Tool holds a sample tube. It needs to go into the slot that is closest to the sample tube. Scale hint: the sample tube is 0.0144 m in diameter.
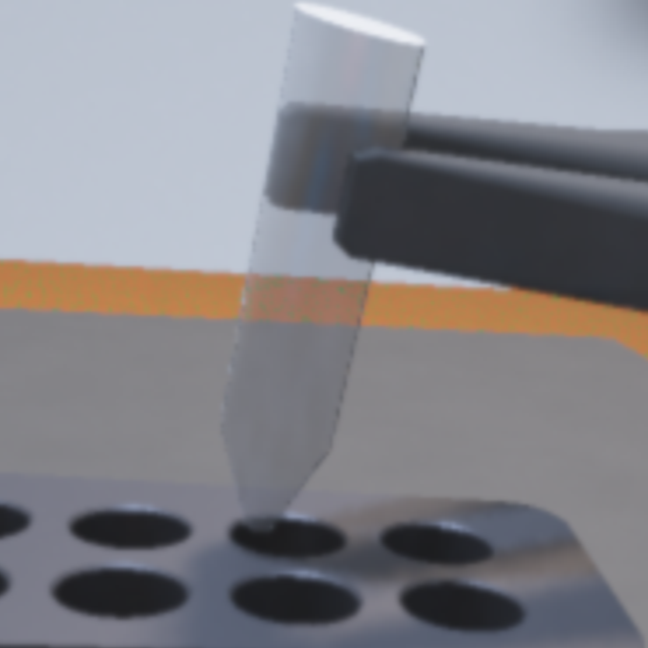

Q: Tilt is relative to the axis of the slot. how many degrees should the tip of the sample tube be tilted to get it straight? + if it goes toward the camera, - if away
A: +5°

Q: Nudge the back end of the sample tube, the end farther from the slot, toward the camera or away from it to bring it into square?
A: Away from it

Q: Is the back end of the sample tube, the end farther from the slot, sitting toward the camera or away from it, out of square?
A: Toward the camera

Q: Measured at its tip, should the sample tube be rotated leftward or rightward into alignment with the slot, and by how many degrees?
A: Rightward, 8°

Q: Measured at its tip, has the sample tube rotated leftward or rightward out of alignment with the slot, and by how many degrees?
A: Leftward, 8°

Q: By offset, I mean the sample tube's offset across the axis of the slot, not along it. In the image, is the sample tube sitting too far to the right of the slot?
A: No

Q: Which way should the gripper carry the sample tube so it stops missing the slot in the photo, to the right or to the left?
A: It should carry it to the right.

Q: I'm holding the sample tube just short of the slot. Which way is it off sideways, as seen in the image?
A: Left.
